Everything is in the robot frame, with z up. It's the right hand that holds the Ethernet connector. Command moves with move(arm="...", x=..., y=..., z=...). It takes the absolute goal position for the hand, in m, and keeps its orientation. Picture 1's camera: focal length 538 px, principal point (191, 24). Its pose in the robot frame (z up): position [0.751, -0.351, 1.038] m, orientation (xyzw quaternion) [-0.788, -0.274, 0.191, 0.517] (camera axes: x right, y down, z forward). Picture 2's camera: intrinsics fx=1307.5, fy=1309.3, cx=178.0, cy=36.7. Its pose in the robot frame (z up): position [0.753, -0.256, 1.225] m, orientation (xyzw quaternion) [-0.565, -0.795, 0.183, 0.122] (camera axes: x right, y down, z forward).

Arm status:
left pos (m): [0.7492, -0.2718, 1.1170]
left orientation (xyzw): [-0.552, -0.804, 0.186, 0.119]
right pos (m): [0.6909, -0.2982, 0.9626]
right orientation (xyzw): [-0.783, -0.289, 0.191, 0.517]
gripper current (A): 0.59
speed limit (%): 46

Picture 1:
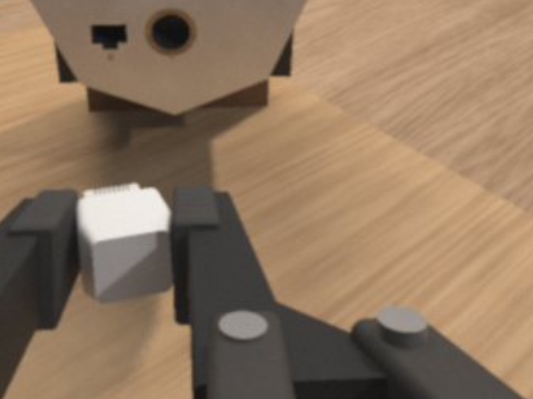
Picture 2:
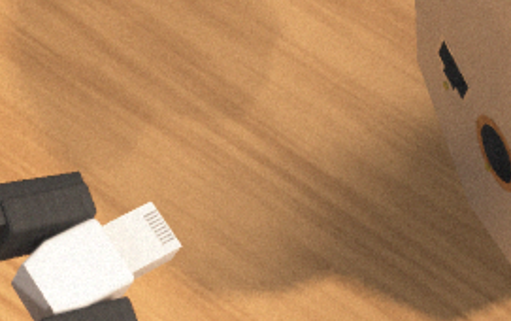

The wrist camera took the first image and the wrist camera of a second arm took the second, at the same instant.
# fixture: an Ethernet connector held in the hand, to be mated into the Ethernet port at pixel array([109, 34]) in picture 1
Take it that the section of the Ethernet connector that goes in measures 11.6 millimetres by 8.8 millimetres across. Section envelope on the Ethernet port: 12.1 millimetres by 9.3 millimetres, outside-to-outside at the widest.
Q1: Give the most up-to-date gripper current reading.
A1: 0.59 A

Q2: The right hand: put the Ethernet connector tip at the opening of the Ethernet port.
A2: move(arm="right", x=0.6387, y=-0.2494, z=0.9715)
